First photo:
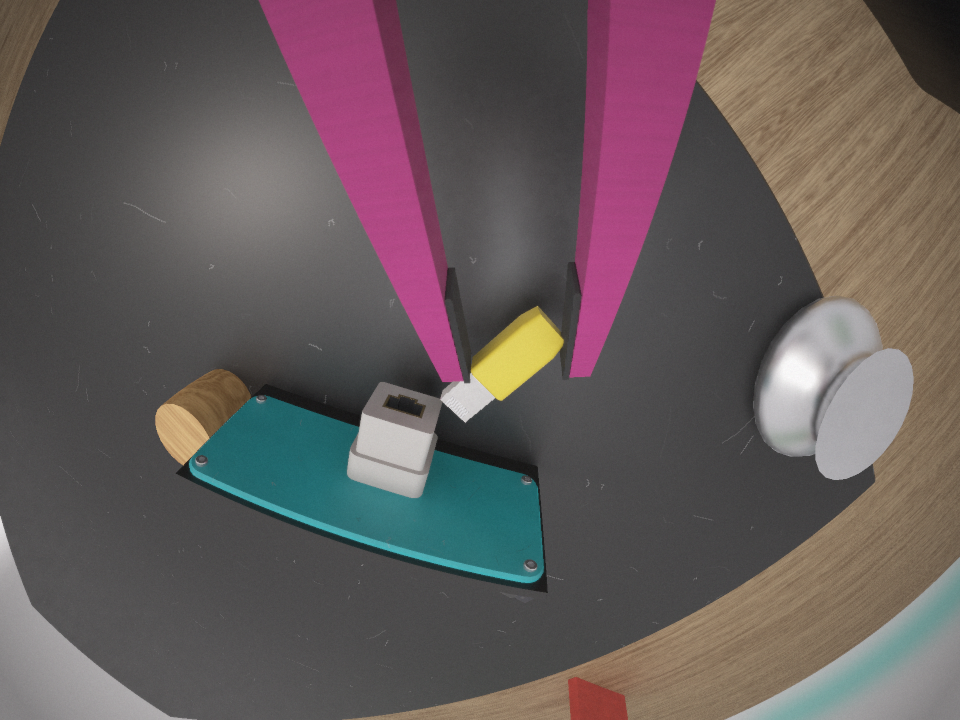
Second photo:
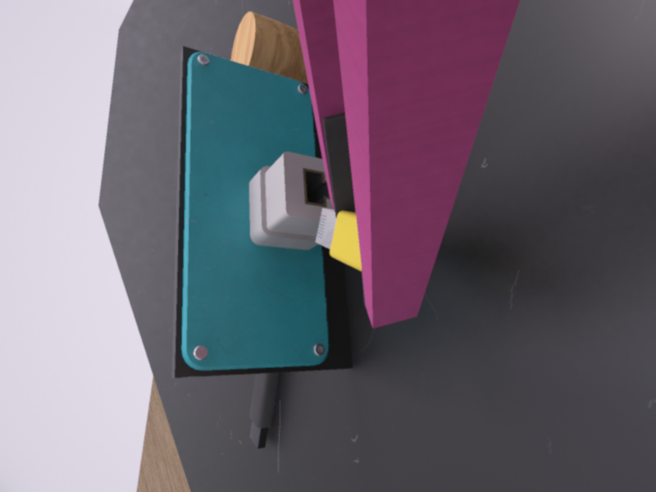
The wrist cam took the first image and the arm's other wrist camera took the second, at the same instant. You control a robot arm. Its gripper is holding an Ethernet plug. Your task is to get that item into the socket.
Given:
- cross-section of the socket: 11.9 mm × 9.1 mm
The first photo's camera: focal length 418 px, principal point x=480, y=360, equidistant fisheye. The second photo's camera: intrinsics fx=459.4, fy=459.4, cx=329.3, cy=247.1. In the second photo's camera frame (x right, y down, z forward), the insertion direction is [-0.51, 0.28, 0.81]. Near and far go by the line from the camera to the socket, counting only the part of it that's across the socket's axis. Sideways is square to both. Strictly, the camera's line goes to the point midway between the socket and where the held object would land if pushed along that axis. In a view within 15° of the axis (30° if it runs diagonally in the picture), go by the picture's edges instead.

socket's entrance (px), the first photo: x=404, y=406
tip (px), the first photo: x=453, y=406
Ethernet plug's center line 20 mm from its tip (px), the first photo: x=497, y=369
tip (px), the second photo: x=326, y=226
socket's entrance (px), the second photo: x=314, y=187
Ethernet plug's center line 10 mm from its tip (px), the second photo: x=342, y=232
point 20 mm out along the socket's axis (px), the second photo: x=345, y=163
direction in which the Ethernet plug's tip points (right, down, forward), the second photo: [-0.51, -0.23, 0.83]
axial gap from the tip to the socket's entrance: 5 mm
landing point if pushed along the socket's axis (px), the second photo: x=320, y=230
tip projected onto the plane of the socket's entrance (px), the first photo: x=449, y=417

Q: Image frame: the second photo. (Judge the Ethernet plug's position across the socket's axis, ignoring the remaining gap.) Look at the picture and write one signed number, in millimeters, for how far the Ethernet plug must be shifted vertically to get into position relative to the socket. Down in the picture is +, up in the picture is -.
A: -13 mm

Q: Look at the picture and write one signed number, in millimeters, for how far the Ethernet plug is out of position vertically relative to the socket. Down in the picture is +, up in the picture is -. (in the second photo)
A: +13 mm

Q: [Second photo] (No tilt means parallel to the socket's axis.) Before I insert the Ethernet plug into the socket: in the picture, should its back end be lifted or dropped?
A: Lifted

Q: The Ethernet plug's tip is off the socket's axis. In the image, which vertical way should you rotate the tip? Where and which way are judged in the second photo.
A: Down

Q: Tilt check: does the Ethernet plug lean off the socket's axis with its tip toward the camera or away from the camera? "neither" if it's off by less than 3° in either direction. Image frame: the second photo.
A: away

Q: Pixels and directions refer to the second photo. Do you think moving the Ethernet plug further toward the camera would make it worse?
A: Yes

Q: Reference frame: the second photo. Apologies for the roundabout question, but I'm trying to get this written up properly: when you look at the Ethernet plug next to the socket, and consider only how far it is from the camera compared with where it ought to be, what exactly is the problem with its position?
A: It's too close to the camera
